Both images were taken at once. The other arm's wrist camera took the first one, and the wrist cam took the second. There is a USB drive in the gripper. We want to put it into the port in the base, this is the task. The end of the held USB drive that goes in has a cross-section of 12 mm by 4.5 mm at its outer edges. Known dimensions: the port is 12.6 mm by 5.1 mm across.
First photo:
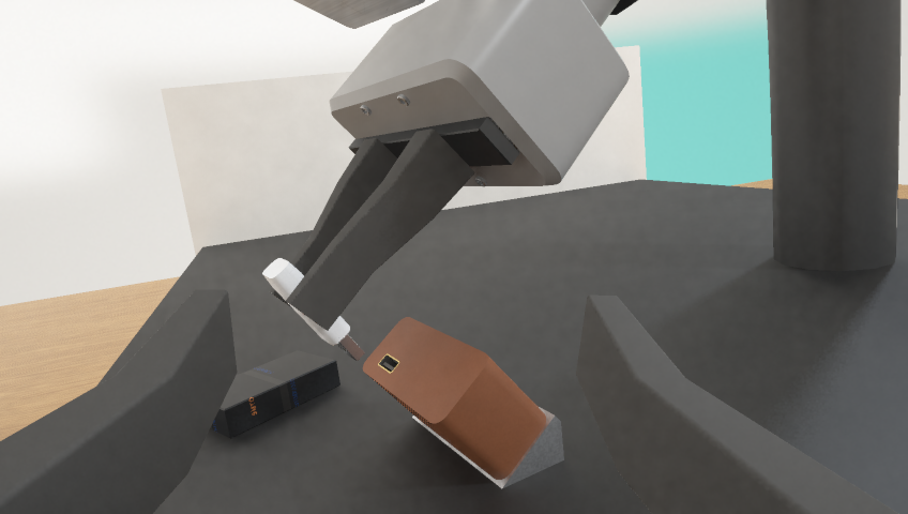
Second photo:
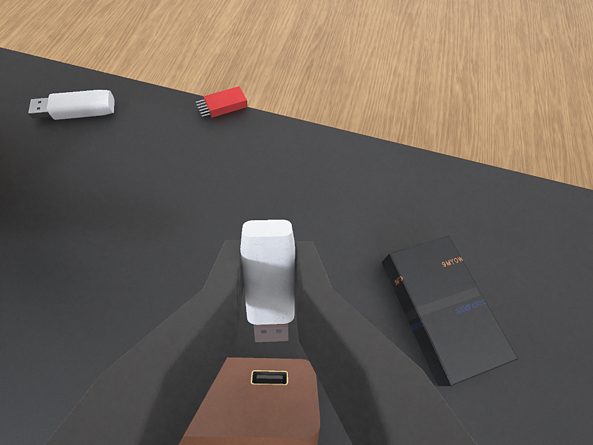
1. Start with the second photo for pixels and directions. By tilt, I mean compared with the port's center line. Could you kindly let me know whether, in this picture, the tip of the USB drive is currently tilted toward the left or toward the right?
The tip is tilted toward the right.
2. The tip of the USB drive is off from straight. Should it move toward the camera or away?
toward
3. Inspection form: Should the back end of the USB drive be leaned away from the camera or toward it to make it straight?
The back end should be leaned 5° away from the camera.
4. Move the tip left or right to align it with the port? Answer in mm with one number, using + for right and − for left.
-0.3
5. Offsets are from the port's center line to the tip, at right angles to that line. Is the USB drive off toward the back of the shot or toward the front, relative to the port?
Toward the back
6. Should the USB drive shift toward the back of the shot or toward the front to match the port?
Toward the front
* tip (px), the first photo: (355, 353)
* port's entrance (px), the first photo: (388, 363)
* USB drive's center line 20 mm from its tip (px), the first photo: (323, 319)
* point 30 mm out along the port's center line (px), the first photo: (337, 317)
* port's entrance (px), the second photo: (269, 377)
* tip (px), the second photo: (271, 336)
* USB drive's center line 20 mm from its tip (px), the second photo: (270, 296)
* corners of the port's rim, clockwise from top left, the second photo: (253, 371), (286, 372), (286, 384), (251, 383)
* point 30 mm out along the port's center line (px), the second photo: (271, 315)
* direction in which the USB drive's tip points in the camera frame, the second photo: [-0.01, 0.85, 0.53]
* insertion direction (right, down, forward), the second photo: [-0.06, 0.89, 0.46]
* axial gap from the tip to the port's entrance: 14.4 mm
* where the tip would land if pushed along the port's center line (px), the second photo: (270, 364)
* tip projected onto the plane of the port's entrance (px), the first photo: (379, 374)
